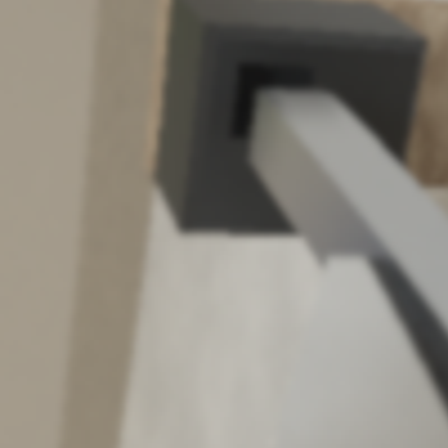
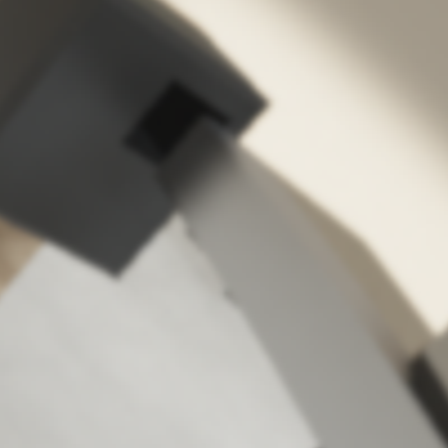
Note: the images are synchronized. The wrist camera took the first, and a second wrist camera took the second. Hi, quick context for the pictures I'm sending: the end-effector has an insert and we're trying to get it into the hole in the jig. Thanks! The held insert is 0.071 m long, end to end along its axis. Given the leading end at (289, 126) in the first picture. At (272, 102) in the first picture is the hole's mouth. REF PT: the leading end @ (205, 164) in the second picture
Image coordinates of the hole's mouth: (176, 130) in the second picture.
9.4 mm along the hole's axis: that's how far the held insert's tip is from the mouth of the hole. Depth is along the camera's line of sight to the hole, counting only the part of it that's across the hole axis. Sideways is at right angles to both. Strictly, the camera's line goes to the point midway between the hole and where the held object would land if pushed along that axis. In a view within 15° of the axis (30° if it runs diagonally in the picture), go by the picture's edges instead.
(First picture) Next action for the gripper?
It's lined up and straight, so slide it straight in.
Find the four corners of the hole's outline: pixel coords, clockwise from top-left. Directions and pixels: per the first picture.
(238, 62), (315, 66), (303, 141), (229, 138)
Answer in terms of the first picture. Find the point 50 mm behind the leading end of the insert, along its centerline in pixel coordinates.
(442, 322)
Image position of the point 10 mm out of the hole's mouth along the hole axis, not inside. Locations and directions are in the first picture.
(293, 128)
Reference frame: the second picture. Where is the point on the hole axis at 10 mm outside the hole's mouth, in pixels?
(204, 168)
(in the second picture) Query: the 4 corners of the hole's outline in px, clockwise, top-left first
(173, 77), (232, 119), (178, 181), (119, 143)
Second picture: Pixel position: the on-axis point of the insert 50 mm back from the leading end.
(394, 443)
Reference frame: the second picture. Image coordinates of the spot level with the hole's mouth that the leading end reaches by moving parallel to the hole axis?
(178, 128)
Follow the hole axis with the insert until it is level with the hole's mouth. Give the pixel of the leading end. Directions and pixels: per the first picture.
(269, 102)
